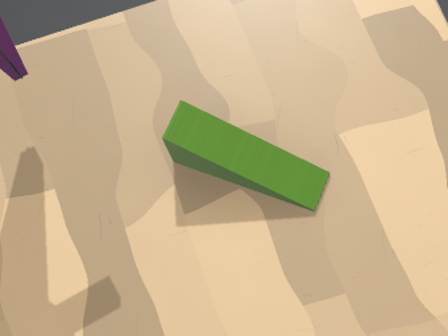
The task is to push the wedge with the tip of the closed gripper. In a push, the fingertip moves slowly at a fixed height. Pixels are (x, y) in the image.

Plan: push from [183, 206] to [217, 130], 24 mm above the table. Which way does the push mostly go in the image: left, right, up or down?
up

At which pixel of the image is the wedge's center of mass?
[228, 153]

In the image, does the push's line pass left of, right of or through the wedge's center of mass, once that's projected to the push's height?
Left of it

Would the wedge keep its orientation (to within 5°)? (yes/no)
no
